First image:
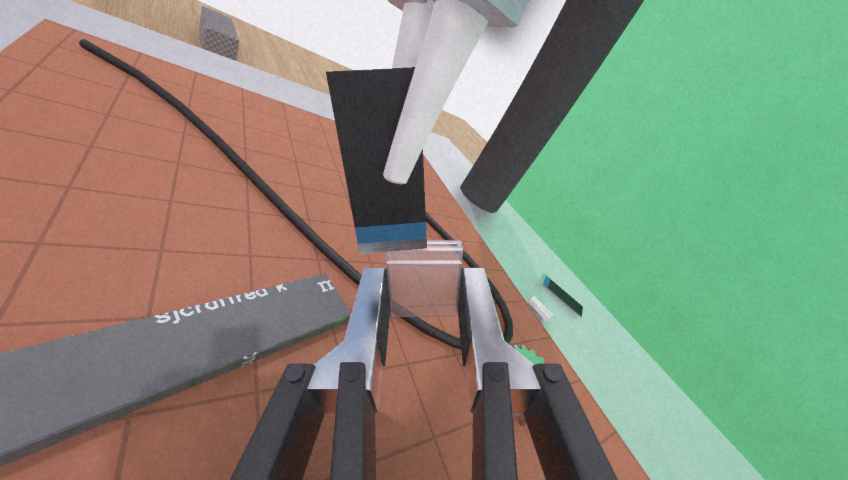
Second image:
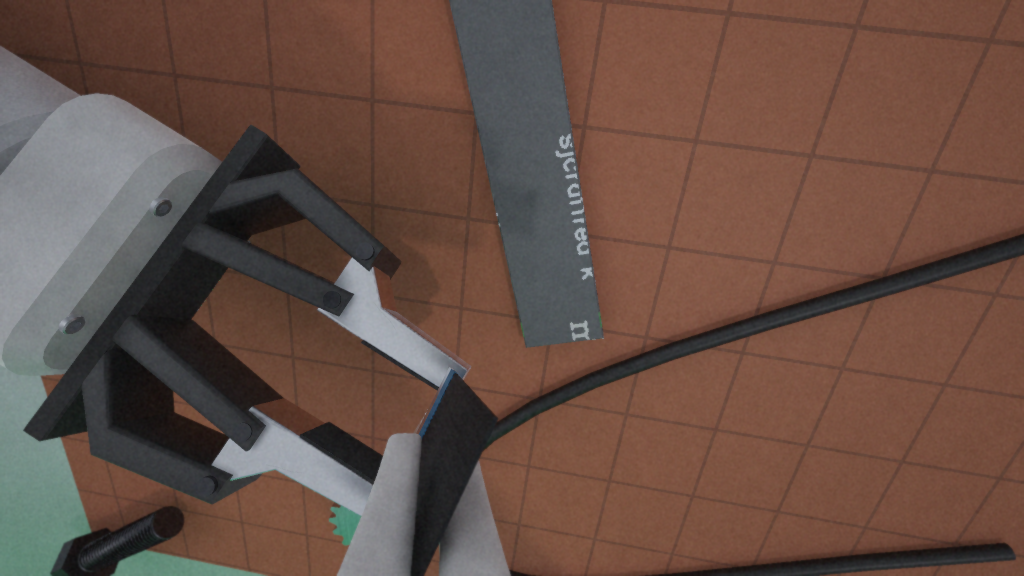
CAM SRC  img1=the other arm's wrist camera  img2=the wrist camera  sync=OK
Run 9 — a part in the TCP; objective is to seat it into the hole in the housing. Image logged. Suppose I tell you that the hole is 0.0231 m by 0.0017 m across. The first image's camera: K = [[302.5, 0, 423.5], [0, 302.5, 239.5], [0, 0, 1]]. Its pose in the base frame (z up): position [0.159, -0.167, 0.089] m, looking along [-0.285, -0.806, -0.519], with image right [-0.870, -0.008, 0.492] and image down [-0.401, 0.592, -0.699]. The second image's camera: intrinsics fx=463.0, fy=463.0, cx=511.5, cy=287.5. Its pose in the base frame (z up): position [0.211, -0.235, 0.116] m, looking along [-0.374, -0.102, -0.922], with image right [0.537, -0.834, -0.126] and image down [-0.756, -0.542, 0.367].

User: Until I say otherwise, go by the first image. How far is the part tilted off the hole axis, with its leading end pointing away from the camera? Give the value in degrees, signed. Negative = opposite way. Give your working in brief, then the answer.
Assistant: Leading end at (393, 250)
50 mm back along its center line: (374, 82)
If it were straight, that would be at (380, 83)
The difference has a component of 2.8 px away from the camera
At about 0.76 px/mm, that's 2.8 / 0.76 = 3.7 mm
Its back end leans asin(3.7 / 50) = 4° that way, so its leading end points towards the camera
Final answer: -4

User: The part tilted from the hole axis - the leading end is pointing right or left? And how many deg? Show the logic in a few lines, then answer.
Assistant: Leading end at (393, 250)
50 mm back along its center line: (374, 82)
If it were straight, that would be at (380, 83)
The difference has a component of 7.4 px left
At about 4.17 px/mm, that's 7.4 / 4.17 = 1.8 mm
Its back end leans asin(1.8 / 50) = 2° that way, so its leading end points right
Final answer: 2° right

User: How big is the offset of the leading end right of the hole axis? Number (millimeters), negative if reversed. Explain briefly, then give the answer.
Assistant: Leading end at (393, 250), hole at (423, 244)
Gap along the axis ≈ 1.7 mm
Pushed straight in, it lands at (393, 254)
Its miss has a component of 30.5 px left
Scale that way ≈ 2.91 px/mm
Offset = 30.5 / 2.91 = 10.5 mm
Final answer: -10.5

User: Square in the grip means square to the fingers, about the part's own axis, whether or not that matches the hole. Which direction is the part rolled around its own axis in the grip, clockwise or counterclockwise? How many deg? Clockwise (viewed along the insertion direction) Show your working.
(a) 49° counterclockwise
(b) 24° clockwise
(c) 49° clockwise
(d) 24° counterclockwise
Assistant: Across its leading end, its midline runs from (359, 253) to (426, 247)
Square in the fingers, that would run from (361, 261) to (422, 240)
So it's rolled about 24° clockwise
Final answer: b

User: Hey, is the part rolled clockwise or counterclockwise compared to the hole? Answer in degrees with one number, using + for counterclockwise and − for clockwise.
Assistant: 5

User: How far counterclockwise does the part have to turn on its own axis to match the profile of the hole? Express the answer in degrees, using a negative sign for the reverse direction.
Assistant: -5

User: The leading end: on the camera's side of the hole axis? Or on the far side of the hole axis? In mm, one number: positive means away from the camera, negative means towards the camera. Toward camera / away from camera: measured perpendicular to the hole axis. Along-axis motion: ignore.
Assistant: -4.9
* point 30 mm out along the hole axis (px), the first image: (423, 162)
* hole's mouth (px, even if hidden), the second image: (425, 459)
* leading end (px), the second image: (429, 411)
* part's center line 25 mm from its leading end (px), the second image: (437, 440)
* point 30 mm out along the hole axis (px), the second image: (420, 514)
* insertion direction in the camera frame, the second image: [-0.15, 0.05, 0.99]
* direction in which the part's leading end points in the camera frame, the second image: [-0.24, 0.05, 0.97]
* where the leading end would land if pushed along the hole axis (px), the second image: (429, 410)

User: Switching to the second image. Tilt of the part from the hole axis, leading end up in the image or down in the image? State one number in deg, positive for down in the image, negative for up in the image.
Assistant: 0

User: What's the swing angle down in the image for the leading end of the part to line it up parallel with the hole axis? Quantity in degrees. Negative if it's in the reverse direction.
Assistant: 0

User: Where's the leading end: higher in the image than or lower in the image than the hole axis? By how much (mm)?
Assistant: 11.5 mm higher
